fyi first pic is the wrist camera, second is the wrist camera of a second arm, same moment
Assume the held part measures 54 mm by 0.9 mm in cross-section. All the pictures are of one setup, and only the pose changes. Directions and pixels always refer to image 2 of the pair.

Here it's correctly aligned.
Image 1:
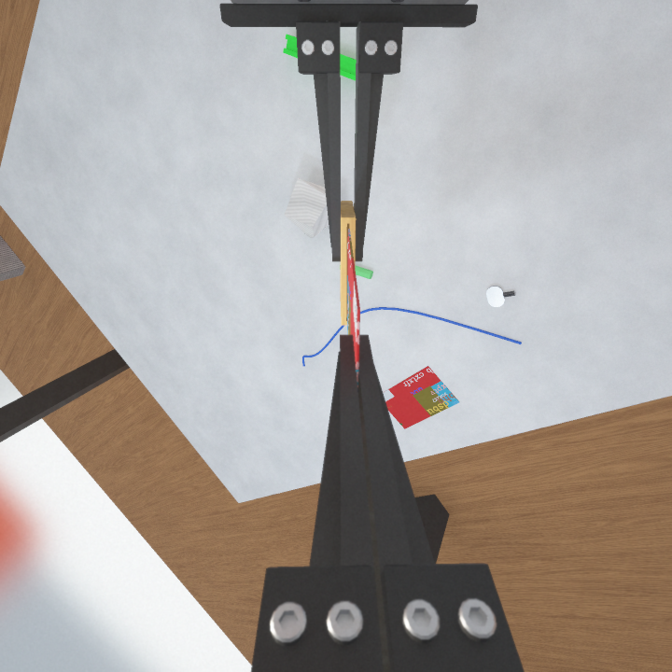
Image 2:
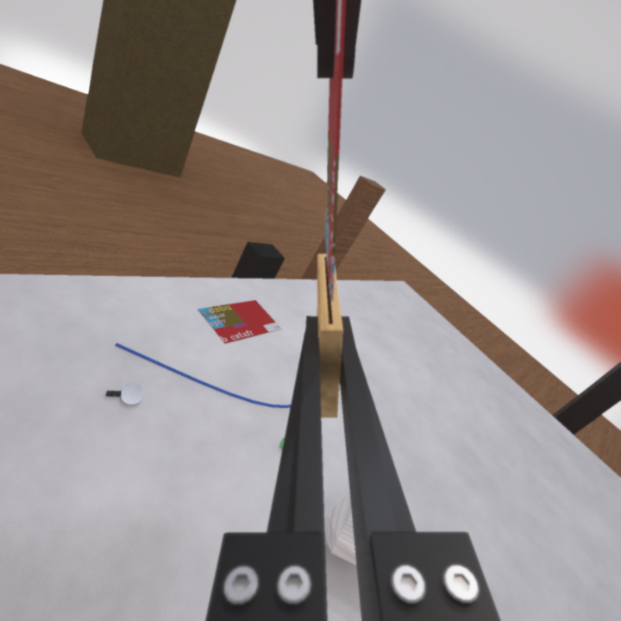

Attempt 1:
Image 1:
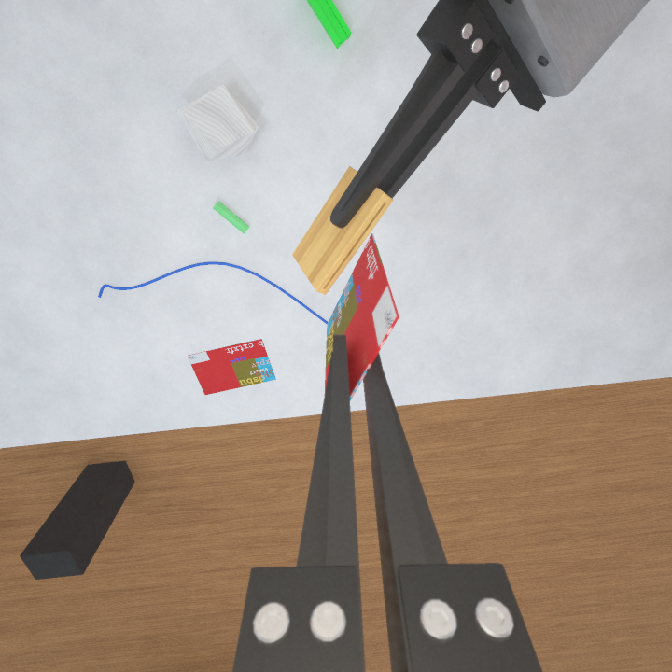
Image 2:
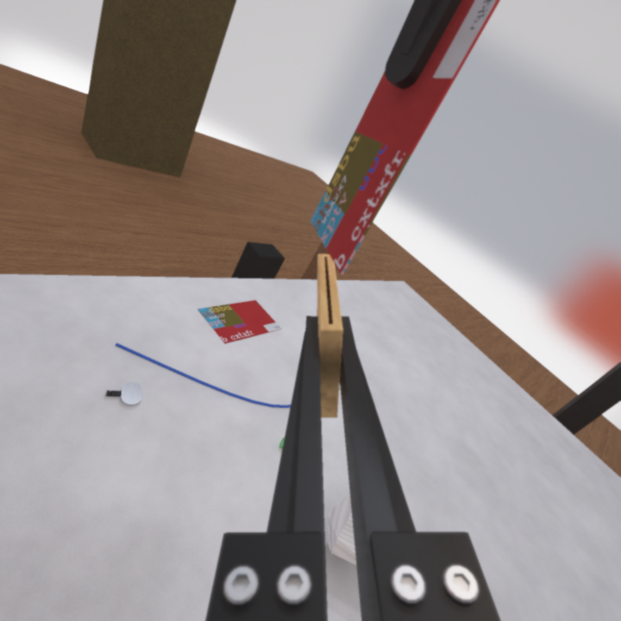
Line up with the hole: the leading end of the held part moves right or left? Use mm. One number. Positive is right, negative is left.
2.0

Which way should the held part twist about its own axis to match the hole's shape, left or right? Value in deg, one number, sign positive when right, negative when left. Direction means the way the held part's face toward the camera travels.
-12

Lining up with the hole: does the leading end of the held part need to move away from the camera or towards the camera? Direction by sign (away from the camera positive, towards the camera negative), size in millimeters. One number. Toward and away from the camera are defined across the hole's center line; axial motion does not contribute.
-13.9
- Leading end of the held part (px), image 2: (323, 244)
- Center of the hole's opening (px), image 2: (327, 284)
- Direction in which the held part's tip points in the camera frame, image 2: [-0.45, 0.80, 0.40]

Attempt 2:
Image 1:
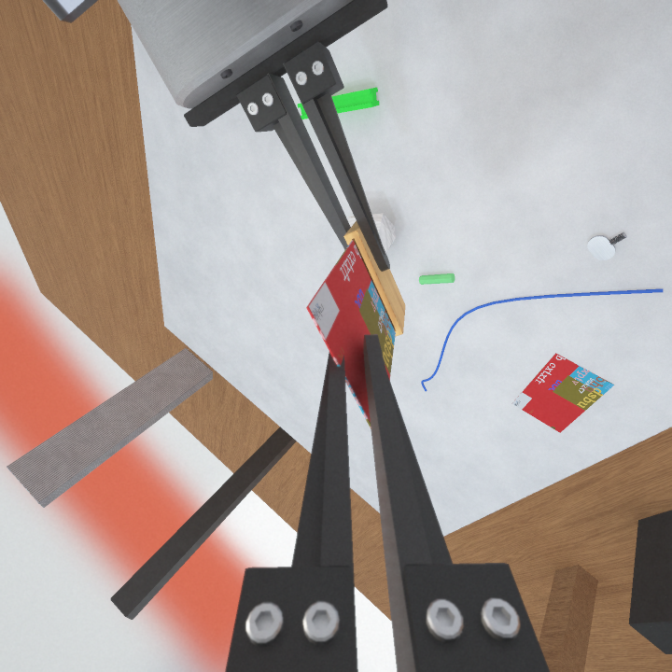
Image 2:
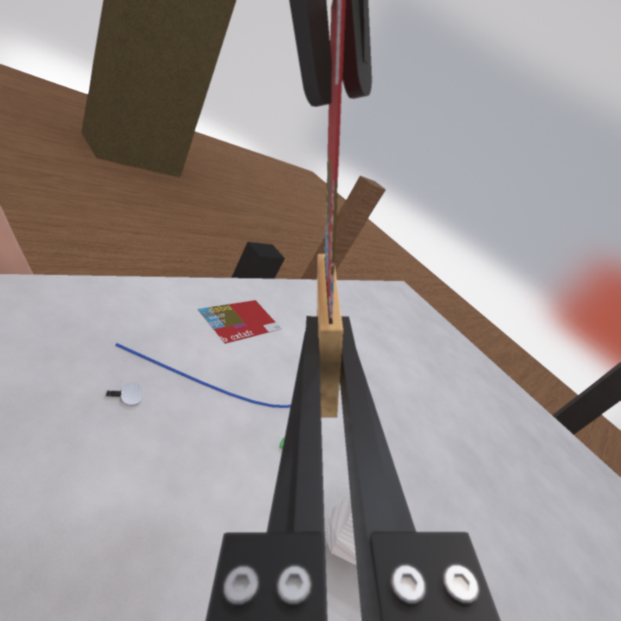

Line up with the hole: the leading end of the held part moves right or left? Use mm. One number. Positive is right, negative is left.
0.0

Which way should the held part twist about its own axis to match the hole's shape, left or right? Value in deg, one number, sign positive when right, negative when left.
0

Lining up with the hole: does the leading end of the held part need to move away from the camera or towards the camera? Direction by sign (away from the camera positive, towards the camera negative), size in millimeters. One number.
-0.1
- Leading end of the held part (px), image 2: (328, 279)
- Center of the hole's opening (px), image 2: (327, 284)
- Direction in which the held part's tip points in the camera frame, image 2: [-0.01, 0.86, 0.51]

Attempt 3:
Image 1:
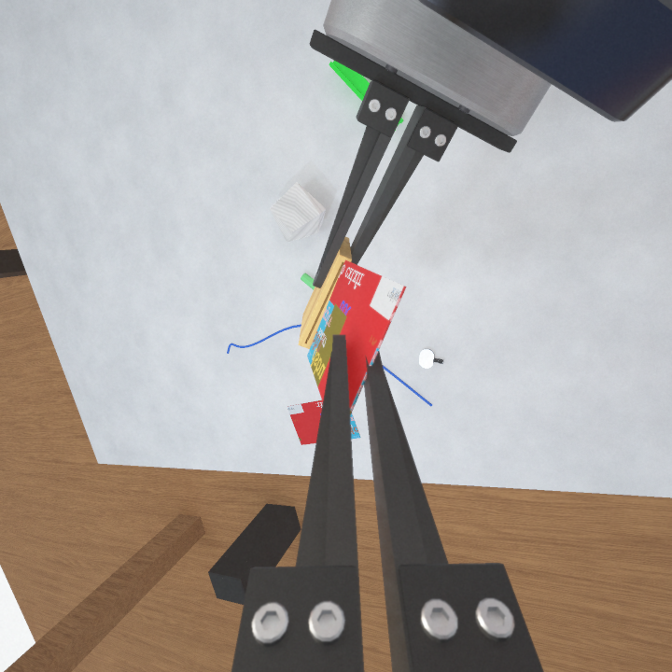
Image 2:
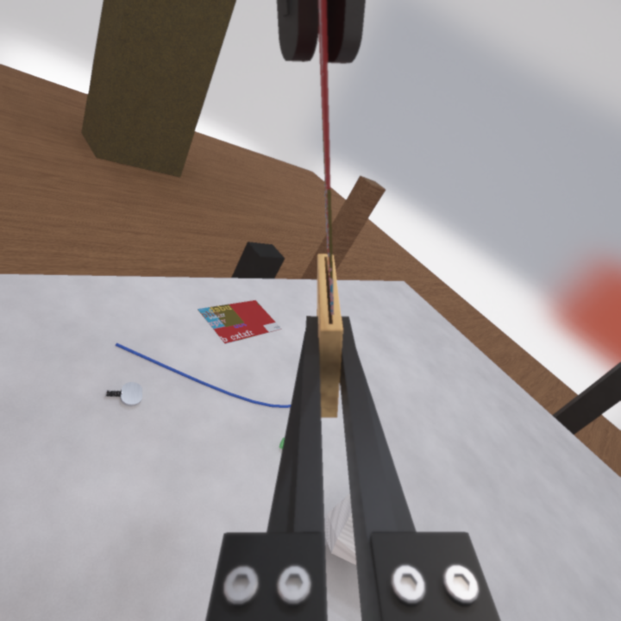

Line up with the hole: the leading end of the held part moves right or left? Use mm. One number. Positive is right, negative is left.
-0.2

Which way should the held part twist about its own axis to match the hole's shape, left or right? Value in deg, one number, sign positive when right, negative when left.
0

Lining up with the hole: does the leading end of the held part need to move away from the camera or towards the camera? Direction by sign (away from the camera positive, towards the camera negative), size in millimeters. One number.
4.7
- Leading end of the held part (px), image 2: (329, 257)
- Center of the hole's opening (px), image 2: (327, 284)
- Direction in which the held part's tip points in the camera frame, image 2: [0.05, 0.67, 0.74]
